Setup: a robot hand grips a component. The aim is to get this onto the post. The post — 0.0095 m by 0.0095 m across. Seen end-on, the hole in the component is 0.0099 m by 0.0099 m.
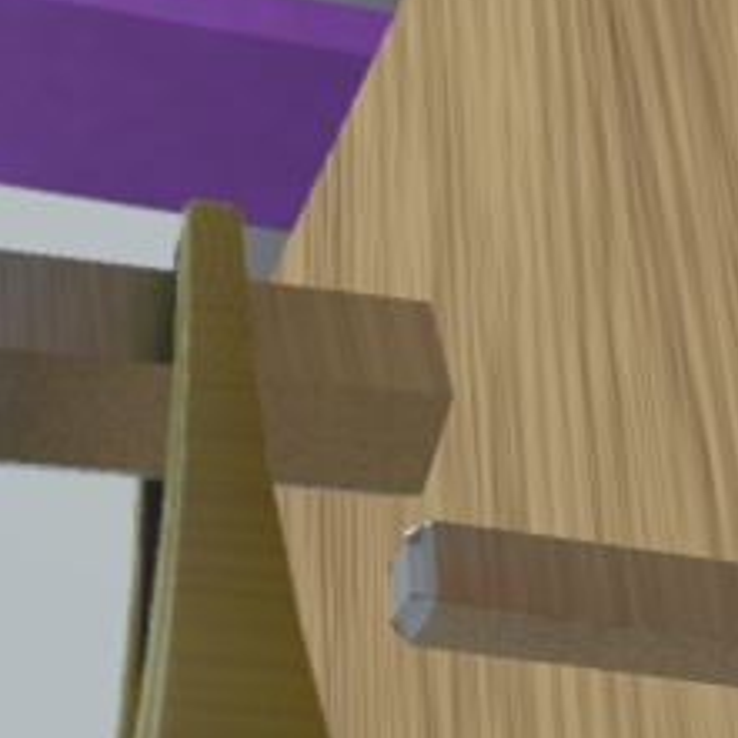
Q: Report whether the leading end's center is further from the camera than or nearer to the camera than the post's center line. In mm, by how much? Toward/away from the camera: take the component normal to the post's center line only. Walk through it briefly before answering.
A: Leading end at [402, 401], post at [399, 580]
Gap along the axis ≈ 3.8 mm
Pushed straight on, it lands at [440, 407]
Its miss has a component of 19.1 px nearer to the camera
Scale that way ≈ 3.12 px/mm
Offset = 19.1 / 3.12 = 6.1 mm
So: 6.1 mm nearer
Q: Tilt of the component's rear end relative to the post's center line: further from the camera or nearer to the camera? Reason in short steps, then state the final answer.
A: If it were straight, the component would be seen about 73° from end-on
It's seen about 63° from end-on
Its rear end leans 73 - 63 = 10° nearer to the camera, so its leading end points further from the camera
So: Nearer
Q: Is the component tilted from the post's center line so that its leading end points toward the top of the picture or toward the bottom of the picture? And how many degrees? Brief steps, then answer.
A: Leading end at [402, 401]
30 mm back along its center line: [105, 371]
If it were straight, that would be at [95, 355]
The difference has a component of 16.8 px toward the bottom of the picture
At about 10.89 px/mm, that's 16.8 / 10.89 = 1.5 mm
Its rear end leans asin(1.5 / 30) = 3° that way, so its leading end points toward the top of the picture
So: 3° up
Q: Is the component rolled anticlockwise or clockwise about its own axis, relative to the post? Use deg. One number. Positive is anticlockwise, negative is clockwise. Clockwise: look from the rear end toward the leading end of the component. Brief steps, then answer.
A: Across its leading end, its midline runs from [383, 319] to [423, 490]
Matched to the post, that would run from [382, 320] to [424, 489]
So it's rolled about 1° clockwise
So: -1
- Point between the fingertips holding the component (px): [185, 332]
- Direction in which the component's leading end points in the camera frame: [0.94, 0.12, 0.33]
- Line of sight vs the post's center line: 73°
